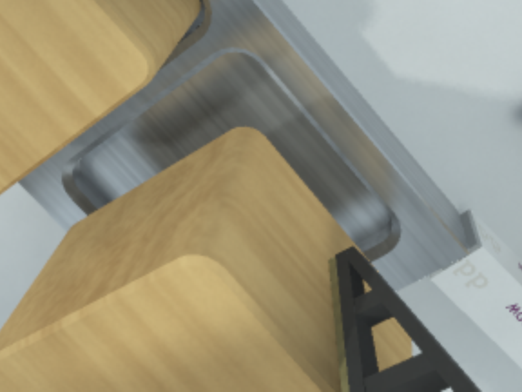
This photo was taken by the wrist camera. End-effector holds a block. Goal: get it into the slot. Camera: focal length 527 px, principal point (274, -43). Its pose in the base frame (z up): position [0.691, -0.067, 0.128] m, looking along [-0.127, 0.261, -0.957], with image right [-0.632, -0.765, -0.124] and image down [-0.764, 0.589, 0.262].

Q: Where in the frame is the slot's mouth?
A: (225, 205)
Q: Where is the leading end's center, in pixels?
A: (232, 270)
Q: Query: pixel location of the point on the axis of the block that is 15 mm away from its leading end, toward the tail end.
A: (214, 335)
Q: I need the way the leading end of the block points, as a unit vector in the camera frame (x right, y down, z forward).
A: [0.17, -0.30, 0.94]
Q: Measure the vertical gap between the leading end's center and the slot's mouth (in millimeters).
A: 14.0
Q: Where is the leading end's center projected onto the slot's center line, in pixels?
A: (212, 250)
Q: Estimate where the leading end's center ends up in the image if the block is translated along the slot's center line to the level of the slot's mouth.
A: (243, 224)
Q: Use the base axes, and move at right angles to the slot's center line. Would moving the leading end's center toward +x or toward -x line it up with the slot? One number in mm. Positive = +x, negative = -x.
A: 6.9
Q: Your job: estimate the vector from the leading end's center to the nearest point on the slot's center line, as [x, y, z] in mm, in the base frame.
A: [6.9, 0.2, 0.0]
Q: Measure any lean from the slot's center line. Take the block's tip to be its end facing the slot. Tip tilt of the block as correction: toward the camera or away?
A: As correction, the tip should be tilted 2.9° away from the camera.
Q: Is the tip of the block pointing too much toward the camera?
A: Yes
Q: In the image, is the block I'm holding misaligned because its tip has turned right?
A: Yes
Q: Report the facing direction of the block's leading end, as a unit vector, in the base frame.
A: [0.00, -0.06, -1.00]
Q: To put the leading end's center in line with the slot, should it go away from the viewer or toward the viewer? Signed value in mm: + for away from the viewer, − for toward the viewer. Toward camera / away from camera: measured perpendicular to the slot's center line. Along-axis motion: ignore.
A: -3.9
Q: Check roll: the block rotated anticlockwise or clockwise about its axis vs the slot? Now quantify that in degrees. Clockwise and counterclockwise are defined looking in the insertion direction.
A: 1.6 degrees clockwise
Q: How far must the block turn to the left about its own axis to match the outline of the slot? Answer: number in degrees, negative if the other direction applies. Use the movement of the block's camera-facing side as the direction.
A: 1.6
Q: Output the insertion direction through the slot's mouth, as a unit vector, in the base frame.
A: [0.00, 0.00, -1.00]
